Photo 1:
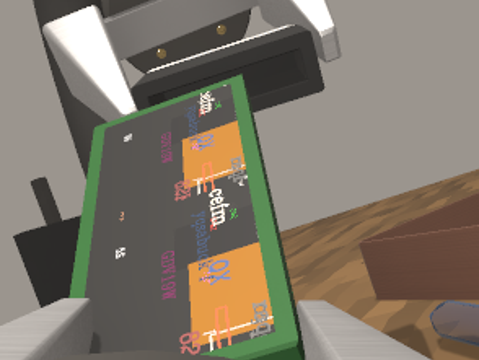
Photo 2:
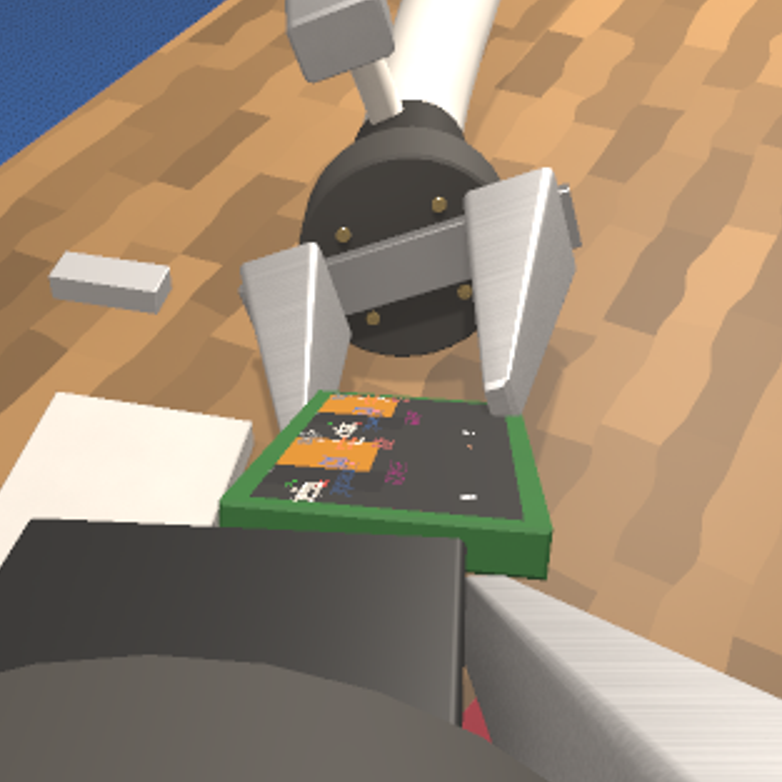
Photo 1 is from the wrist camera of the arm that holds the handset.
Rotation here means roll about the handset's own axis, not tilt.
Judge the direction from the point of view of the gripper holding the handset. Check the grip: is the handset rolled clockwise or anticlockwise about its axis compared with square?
anticlockwise
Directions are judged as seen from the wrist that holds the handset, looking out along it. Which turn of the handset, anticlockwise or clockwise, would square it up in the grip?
clockwise
